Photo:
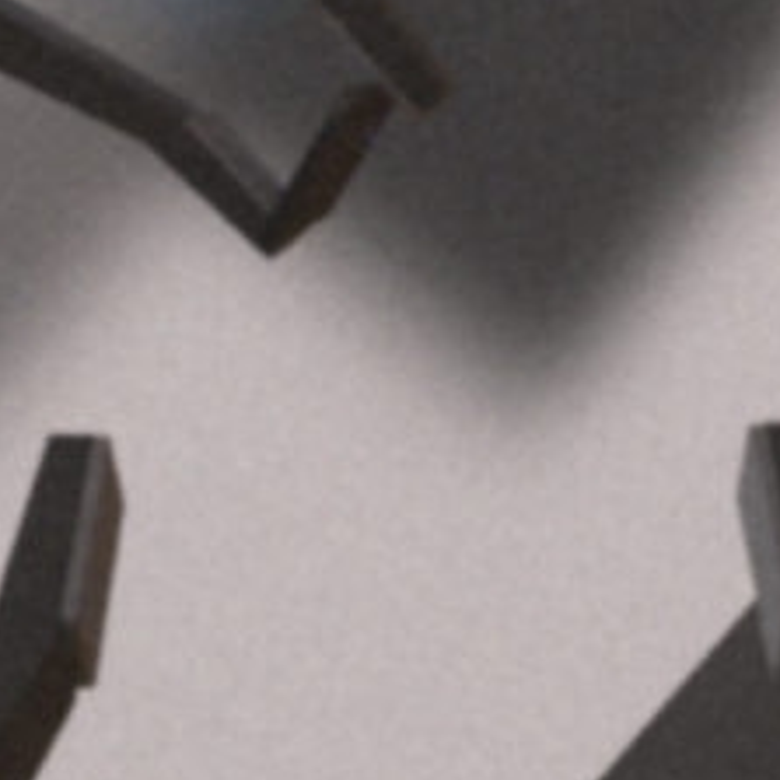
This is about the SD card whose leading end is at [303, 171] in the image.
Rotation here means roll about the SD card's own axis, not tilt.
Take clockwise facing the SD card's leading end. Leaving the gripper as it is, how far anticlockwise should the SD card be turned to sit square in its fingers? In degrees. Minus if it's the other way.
-15.0
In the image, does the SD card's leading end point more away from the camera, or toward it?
toward
